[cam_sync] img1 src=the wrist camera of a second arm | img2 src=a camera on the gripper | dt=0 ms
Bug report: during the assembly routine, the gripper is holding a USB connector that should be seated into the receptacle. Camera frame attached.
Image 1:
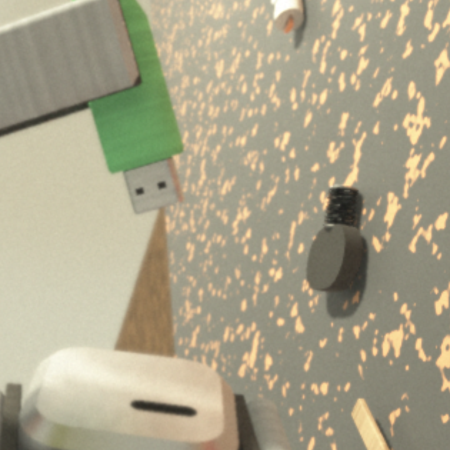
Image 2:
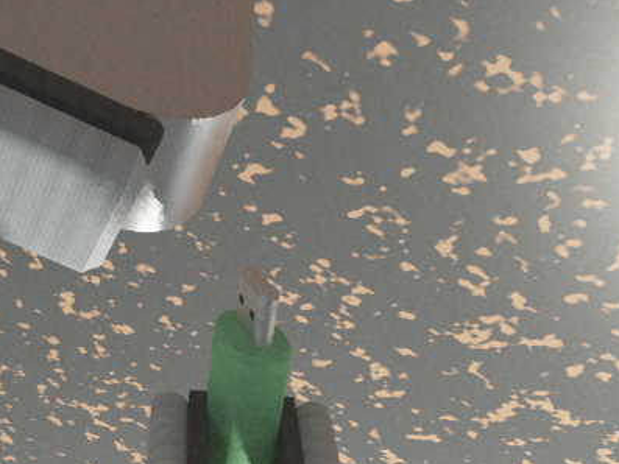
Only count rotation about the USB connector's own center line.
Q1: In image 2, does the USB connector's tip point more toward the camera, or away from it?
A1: Toward
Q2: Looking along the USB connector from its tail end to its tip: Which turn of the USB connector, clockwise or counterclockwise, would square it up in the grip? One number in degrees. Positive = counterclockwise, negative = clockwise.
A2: 18
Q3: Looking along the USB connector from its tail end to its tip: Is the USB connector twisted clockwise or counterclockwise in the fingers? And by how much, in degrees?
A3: Clockwise, 18°
